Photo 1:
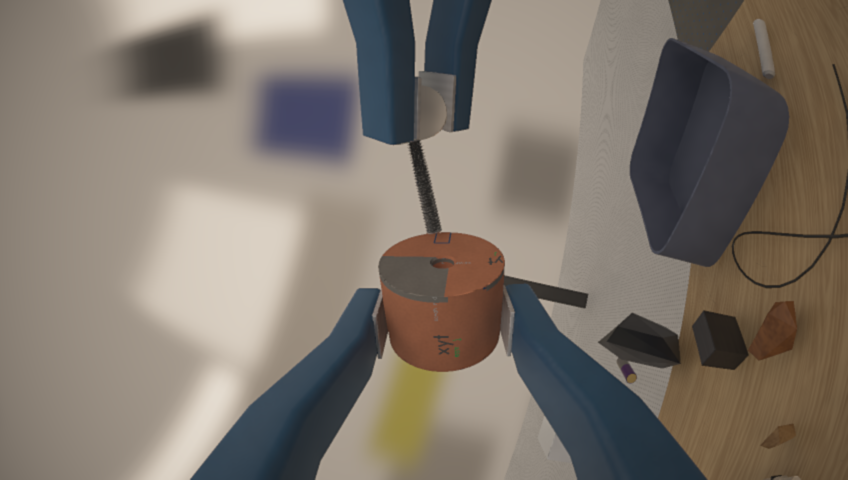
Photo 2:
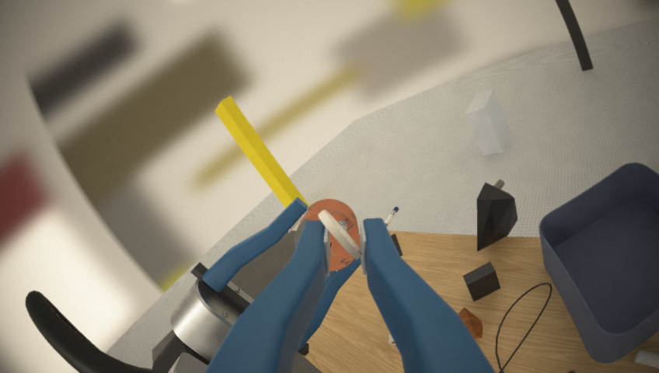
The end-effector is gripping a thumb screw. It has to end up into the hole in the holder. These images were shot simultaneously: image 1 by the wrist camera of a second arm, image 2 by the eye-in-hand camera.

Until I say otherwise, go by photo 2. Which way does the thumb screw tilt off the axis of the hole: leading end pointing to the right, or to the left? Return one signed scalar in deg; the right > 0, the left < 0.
1

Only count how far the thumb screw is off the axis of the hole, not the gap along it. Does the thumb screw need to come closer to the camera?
No.

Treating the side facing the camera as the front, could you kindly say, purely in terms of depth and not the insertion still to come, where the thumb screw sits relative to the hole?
In front of it

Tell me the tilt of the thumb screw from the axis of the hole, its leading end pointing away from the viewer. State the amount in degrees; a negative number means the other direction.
13

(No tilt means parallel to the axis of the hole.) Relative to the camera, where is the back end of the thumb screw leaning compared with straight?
Toward the camera
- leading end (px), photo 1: (434, 231)
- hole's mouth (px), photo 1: (443, 261)
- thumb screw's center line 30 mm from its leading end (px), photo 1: (415, 149)
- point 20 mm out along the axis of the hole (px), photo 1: (440, 202)
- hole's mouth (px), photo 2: (326, 245)
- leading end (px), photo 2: (341, 224)
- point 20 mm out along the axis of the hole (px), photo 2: (324, 259)
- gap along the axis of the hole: 2.5 mm
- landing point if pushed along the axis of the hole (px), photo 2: (341, 223)
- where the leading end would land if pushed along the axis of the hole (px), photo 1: (434, 238)
